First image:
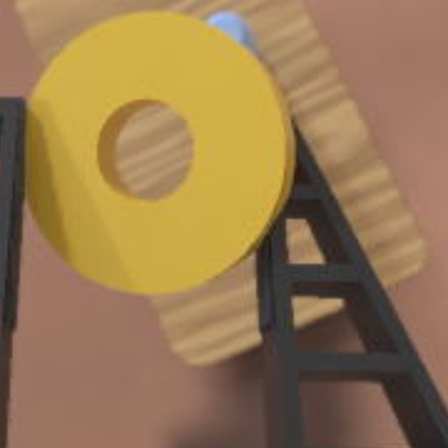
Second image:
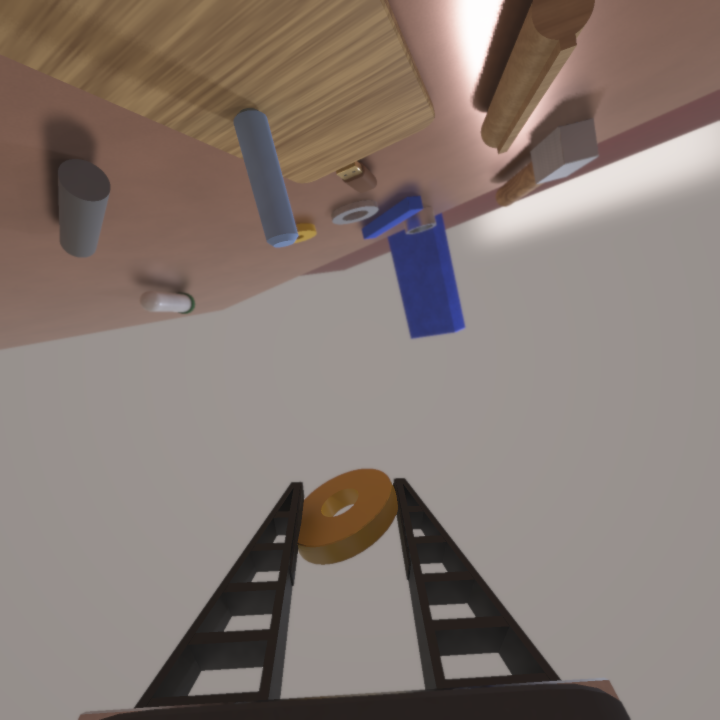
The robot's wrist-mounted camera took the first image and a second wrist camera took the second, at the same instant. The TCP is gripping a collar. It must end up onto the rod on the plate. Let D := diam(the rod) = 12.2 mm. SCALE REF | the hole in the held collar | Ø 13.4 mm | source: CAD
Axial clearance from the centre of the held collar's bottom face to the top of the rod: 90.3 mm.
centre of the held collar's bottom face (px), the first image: [161, 153]
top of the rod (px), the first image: [224, 35]
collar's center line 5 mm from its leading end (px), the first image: [148, 151]
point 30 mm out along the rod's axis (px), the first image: [208, 14]
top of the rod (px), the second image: [284, 244]
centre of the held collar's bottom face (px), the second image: [339, 501]
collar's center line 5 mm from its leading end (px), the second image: [345, 514]
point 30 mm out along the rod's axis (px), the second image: [305, 321]
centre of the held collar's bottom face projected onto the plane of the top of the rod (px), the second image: [261, 224]
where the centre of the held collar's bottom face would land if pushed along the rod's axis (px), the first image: [228, 158]

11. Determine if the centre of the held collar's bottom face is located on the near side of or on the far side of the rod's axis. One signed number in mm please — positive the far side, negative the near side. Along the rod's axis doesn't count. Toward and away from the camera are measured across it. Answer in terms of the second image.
-29.3

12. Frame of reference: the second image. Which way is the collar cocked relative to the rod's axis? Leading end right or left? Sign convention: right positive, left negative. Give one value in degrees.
-9

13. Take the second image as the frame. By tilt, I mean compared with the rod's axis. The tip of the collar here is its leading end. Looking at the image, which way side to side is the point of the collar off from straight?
Left

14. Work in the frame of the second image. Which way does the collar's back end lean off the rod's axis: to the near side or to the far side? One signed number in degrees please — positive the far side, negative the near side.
1

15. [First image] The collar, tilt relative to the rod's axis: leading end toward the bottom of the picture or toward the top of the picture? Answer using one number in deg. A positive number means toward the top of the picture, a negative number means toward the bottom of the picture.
-2

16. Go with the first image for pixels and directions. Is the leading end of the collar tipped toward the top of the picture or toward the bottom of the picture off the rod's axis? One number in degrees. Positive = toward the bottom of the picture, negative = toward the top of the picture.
2
